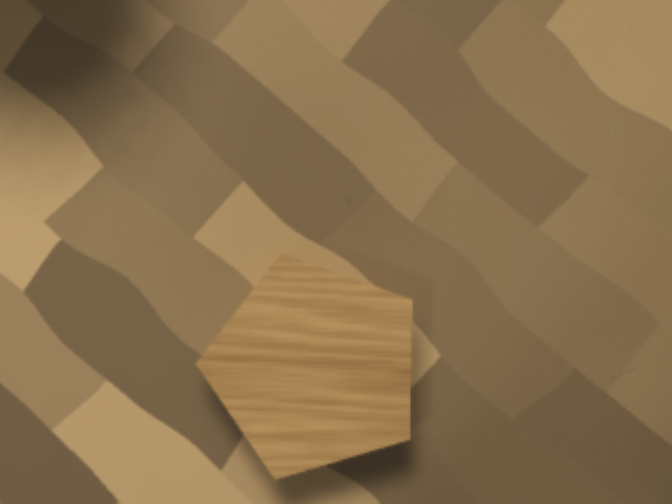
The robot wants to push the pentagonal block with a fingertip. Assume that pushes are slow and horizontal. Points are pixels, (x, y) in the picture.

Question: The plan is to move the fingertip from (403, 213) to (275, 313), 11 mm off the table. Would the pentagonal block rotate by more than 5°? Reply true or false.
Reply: true
